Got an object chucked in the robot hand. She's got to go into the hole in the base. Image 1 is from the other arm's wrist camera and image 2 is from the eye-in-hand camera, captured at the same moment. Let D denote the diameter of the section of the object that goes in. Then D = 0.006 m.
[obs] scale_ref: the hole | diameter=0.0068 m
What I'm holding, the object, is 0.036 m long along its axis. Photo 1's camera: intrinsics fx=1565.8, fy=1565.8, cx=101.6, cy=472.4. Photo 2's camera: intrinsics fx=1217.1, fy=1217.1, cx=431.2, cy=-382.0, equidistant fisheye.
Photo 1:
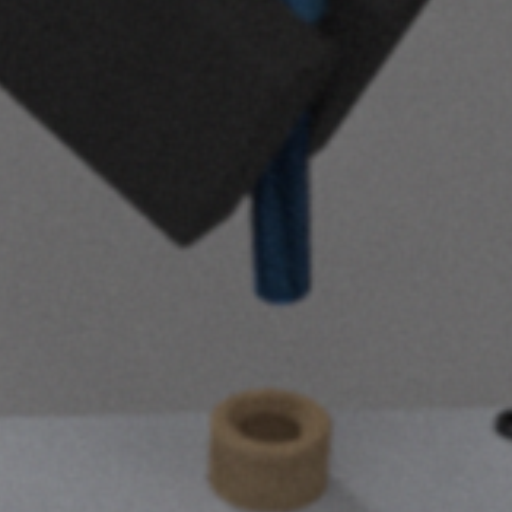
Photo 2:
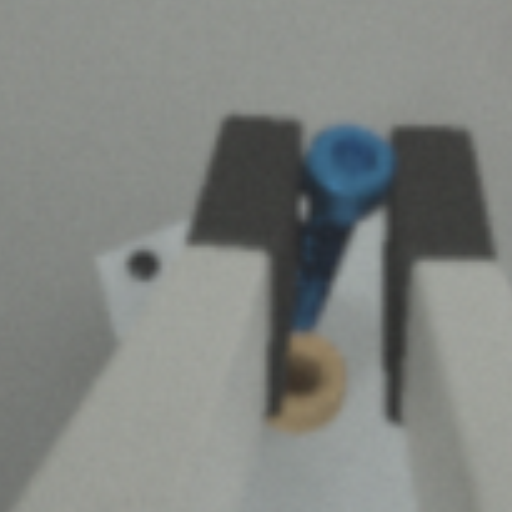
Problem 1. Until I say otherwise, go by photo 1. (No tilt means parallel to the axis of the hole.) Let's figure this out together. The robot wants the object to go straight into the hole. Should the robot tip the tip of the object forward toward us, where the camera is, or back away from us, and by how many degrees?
Forward toward us, 8.4 degrees.
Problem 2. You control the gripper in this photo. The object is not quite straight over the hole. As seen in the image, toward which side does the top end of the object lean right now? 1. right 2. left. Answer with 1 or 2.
2
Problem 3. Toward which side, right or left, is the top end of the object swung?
left
